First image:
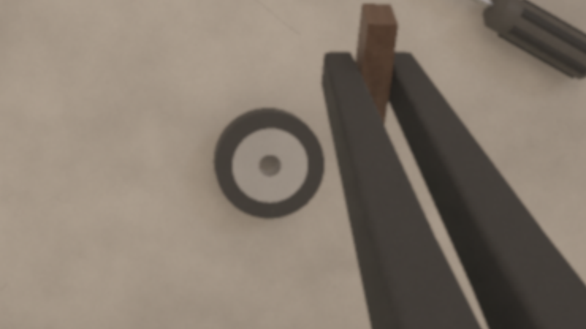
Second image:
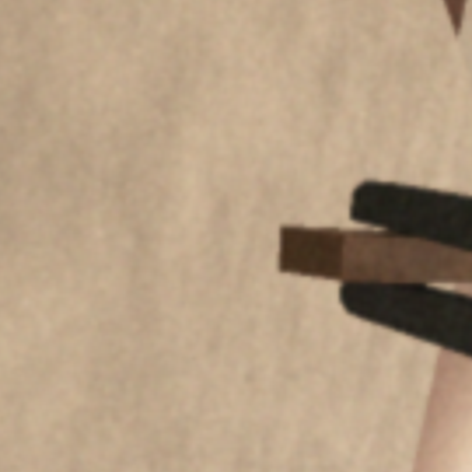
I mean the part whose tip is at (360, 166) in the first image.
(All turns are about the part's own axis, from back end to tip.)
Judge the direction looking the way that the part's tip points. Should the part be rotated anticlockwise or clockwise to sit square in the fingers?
Anticlockwise
